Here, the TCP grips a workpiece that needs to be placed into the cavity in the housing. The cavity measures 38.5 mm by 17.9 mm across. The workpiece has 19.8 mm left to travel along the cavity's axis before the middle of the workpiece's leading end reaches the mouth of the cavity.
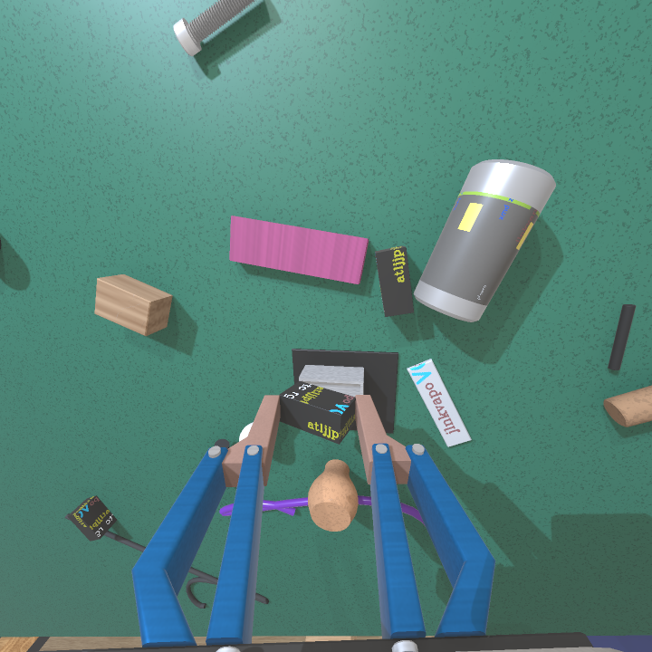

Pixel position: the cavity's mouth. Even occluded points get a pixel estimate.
(330, 394)

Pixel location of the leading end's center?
(326, 401)

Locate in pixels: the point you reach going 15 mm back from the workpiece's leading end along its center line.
(312, 413)

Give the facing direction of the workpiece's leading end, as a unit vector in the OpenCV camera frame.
[0.47, -0.19, 0.86]

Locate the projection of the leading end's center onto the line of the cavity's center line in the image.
(326, 413)

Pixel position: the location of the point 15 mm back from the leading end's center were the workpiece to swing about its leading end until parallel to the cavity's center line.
(321, 417)

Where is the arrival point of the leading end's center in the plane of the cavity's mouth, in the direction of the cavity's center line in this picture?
(330, 383)

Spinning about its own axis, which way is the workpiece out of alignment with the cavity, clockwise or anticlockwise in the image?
It's out clockwise.

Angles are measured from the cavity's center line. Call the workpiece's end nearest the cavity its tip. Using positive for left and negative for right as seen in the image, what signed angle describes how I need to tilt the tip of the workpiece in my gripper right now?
20°

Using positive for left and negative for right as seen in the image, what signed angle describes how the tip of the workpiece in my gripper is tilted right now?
-20°

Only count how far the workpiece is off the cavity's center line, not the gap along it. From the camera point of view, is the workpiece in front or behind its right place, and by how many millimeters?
In front, 7.8 mm

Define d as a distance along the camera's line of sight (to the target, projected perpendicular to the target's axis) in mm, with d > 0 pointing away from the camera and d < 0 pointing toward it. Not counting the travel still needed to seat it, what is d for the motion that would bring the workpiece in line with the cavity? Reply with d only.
7.8
